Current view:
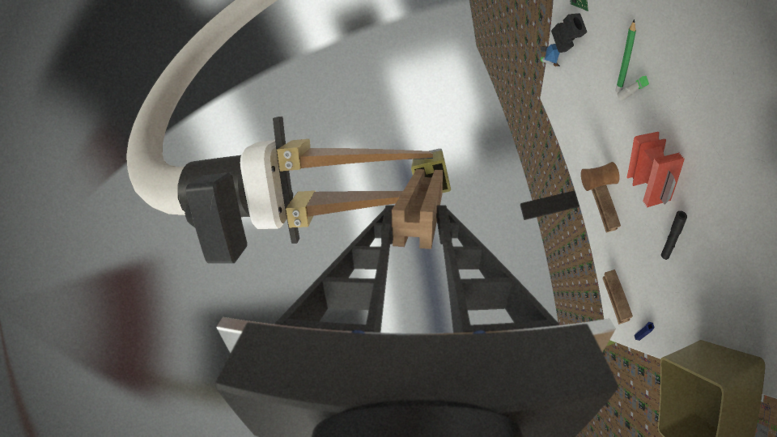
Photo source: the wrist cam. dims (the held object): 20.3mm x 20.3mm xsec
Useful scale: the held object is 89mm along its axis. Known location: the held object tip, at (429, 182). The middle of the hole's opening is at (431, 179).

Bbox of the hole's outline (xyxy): [415, 163, 447, 194]
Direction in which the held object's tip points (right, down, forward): [0.22, -0.36, 0.91]
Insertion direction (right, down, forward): [0.11, -0.42, 0.90]
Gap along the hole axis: 1.9 mm
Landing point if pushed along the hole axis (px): (429, 181)
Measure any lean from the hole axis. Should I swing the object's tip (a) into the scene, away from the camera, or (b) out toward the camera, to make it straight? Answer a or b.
b
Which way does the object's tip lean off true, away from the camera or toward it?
Away
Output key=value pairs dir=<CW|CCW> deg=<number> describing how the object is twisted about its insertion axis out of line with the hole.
dir=CW deg=14
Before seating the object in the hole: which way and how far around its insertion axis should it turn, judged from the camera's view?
counterclockwise 14°
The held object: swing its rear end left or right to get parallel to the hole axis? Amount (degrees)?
Right, 6°
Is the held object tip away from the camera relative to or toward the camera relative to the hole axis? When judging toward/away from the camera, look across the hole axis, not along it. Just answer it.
Away
